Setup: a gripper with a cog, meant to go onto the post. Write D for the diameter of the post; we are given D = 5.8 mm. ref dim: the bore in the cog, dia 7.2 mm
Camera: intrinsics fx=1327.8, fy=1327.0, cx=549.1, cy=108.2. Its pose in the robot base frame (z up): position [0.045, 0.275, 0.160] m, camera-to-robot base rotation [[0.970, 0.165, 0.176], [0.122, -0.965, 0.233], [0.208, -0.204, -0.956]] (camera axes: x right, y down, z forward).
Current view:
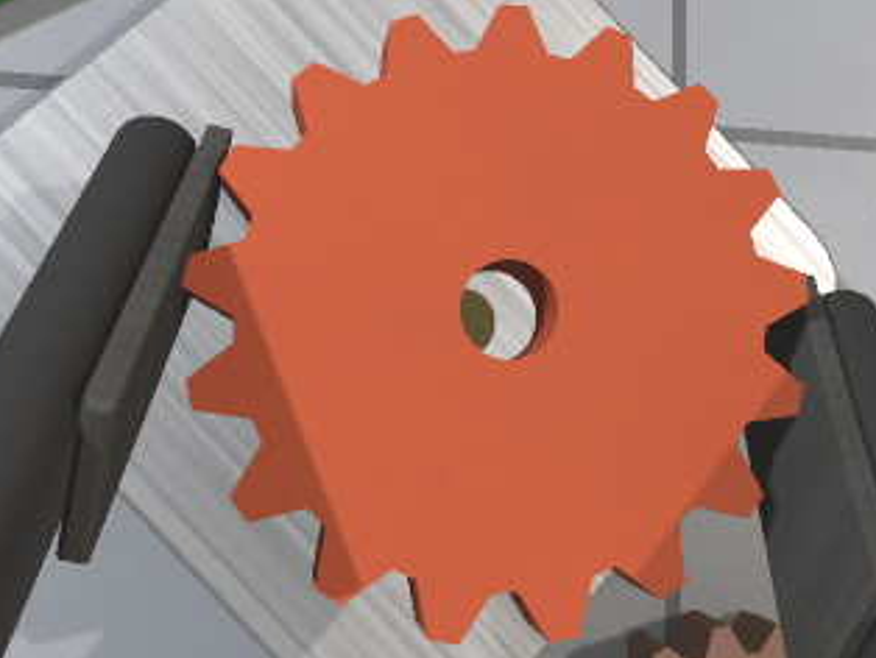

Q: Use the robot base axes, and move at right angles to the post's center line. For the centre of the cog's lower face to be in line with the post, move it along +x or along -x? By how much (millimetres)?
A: 1.2 mm -x
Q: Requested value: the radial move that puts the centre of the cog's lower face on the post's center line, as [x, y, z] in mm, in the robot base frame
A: [-1.2, -0.2, 0.0]
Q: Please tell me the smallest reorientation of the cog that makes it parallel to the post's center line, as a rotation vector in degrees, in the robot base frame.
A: [1, 1, 0]
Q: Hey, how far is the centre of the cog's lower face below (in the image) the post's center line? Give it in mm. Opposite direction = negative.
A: -0.1
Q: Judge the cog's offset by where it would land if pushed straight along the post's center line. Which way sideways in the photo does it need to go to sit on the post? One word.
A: left
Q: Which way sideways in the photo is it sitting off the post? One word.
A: right
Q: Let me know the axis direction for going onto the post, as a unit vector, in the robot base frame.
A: [0.00, 0.00, -1.00]
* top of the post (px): (461, 322)
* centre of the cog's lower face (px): (490, 317)
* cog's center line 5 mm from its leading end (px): (501, 312)
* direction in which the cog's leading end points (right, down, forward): [-0.20, 0.22, 0.96]
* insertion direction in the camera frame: [-0.21, 0.20, 0.96]
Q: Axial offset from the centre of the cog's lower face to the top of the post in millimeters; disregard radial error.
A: Hard to tell from nearly end-on: roughly 3 to 15 mm. A look from the side would help.
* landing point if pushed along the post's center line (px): (475, 322)
